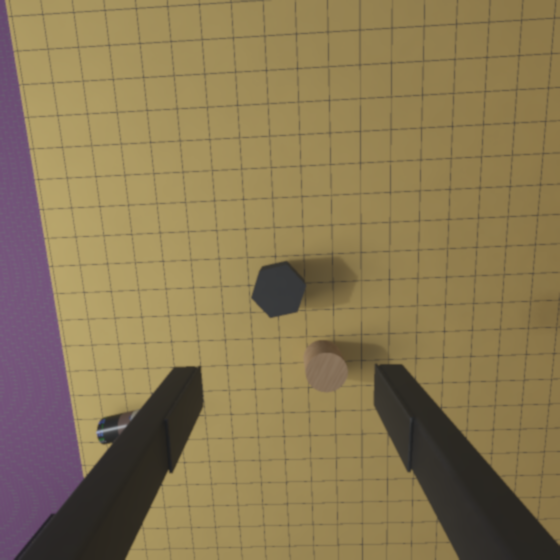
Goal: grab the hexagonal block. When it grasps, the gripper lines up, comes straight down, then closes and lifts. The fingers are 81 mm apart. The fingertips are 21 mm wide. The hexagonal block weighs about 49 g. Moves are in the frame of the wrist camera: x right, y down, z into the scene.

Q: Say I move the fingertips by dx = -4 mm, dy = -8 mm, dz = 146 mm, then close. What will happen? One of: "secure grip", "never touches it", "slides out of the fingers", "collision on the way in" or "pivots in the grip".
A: never touches it

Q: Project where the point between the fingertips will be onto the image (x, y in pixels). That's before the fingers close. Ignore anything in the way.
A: (279, 324)

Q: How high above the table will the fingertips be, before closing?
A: 11 mm

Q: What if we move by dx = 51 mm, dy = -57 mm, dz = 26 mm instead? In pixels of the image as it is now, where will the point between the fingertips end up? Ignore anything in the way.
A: (377, 266)

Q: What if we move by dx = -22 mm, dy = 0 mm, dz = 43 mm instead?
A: (249, 361)
